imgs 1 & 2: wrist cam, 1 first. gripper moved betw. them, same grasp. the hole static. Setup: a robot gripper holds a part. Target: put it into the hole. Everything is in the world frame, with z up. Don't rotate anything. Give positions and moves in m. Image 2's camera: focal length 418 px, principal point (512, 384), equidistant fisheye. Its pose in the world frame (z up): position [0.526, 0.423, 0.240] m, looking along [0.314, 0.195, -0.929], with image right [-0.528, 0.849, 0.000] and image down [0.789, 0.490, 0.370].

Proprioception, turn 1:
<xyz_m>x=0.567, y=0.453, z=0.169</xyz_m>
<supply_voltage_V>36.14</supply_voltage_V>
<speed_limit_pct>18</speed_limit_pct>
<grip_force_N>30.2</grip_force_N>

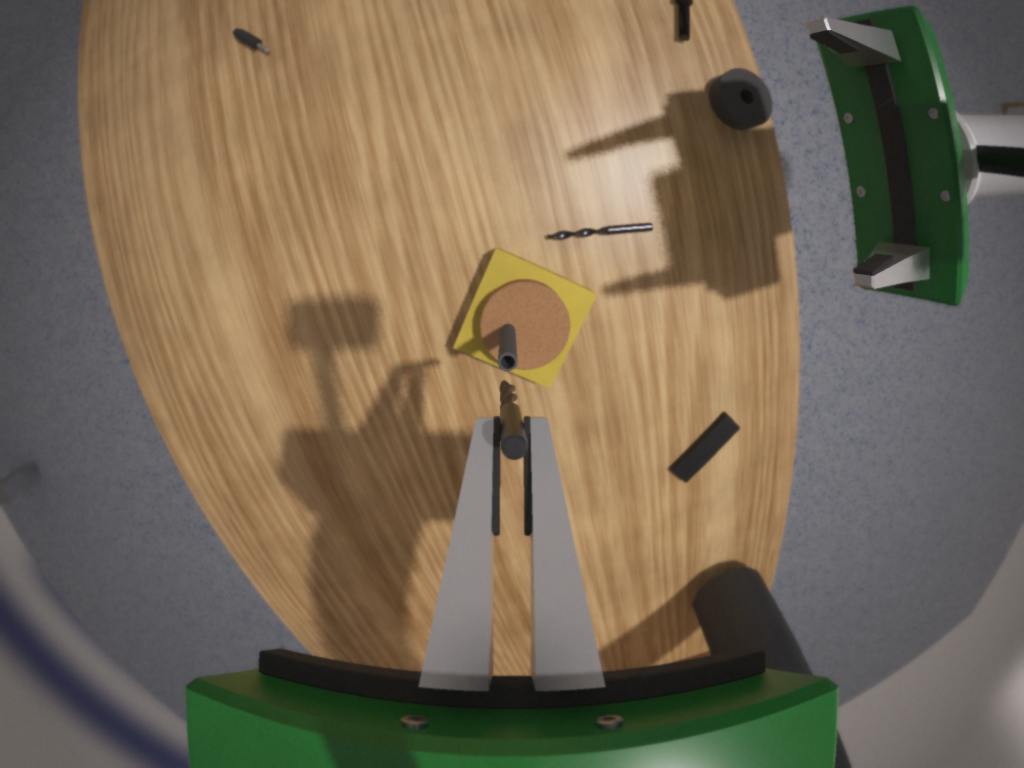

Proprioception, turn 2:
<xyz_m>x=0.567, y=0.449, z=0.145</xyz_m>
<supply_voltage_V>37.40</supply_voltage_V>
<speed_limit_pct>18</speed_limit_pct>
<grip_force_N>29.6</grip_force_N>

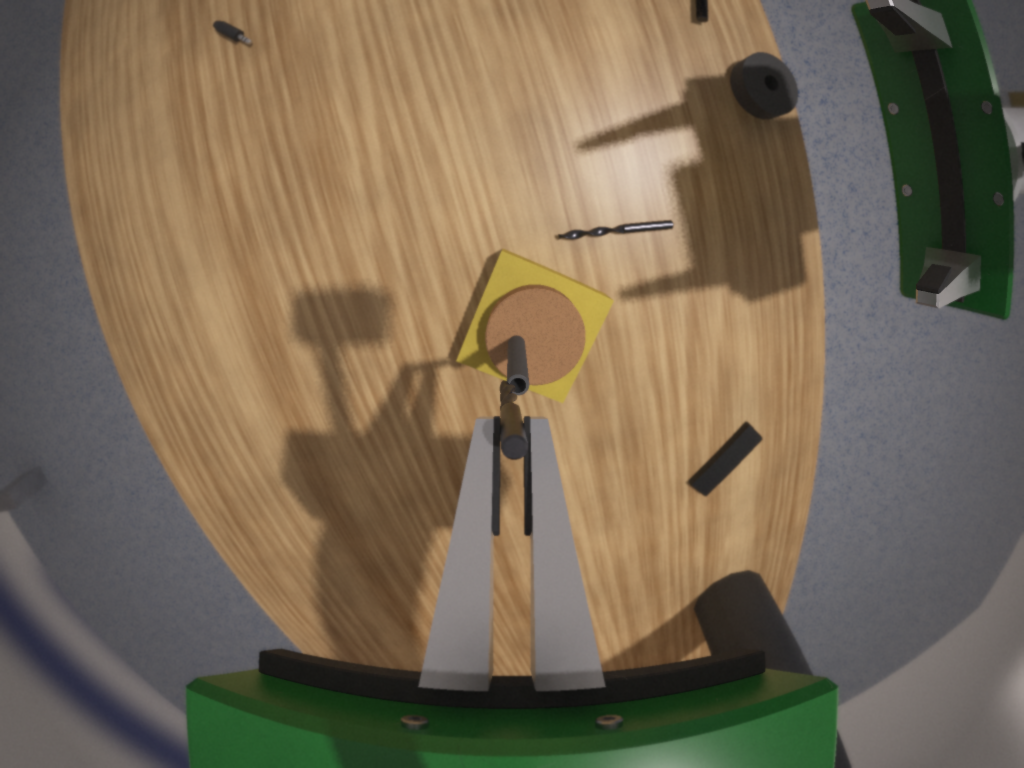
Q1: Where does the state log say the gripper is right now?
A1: x=0.567, y=0.449, z=0.145

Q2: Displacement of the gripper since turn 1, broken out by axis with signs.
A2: x=0.000, y=-0.004, z=-0.024
